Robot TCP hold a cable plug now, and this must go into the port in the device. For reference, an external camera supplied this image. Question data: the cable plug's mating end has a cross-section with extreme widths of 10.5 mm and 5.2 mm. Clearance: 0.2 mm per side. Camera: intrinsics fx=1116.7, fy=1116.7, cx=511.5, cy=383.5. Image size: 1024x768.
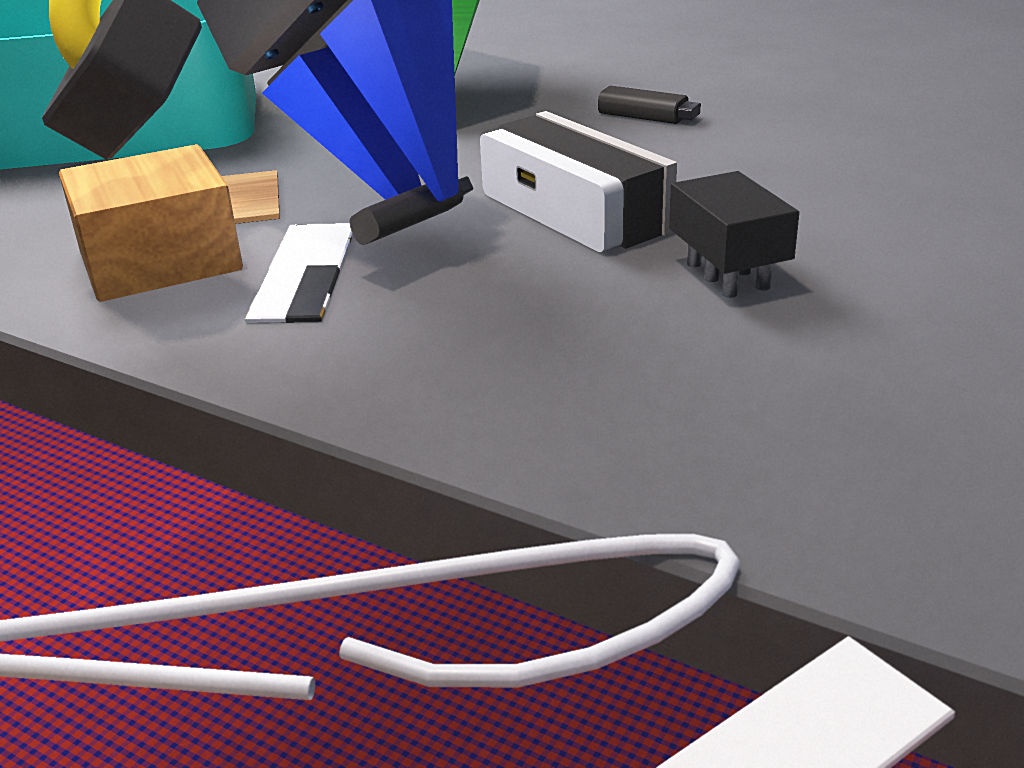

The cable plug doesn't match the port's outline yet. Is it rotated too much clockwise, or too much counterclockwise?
It's rotated too much counterclockwise.
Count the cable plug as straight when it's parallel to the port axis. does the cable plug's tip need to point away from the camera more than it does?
no
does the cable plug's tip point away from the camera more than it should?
yes
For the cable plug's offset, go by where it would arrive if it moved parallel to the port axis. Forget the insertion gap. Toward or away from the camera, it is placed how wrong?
Too much toward the camera
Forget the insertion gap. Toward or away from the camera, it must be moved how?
Away from the camera
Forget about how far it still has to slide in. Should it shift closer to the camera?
No
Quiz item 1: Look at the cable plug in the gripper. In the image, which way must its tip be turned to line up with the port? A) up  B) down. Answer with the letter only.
B
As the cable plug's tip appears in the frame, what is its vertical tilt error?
Tip tilted up
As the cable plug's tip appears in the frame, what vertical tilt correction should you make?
Tip tilted down
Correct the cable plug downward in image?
Yes
